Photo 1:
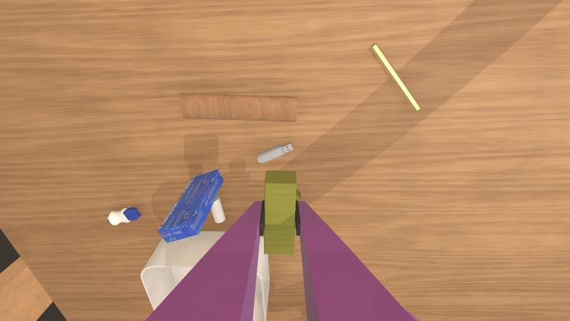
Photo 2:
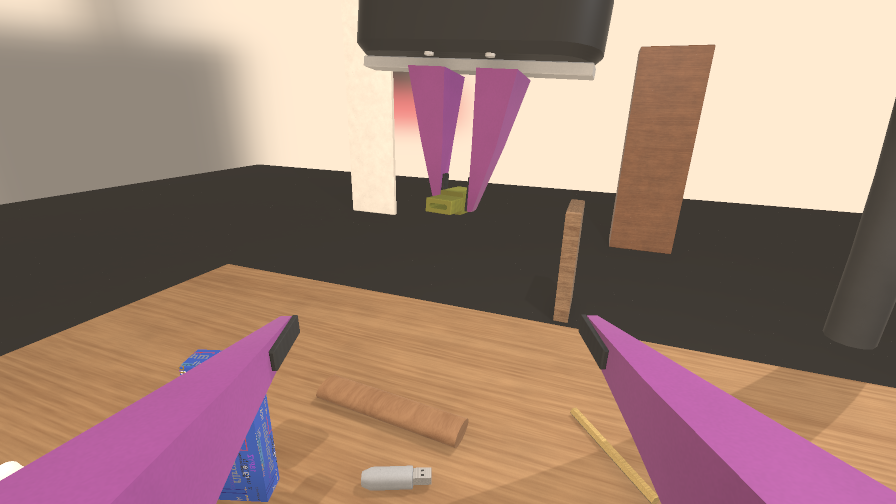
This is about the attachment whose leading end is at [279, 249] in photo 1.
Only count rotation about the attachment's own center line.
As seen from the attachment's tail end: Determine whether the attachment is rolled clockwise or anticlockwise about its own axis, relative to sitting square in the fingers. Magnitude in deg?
Clockwise, 1 deg
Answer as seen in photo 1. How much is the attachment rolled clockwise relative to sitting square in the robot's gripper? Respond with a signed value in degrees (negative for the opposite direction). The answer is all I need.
1
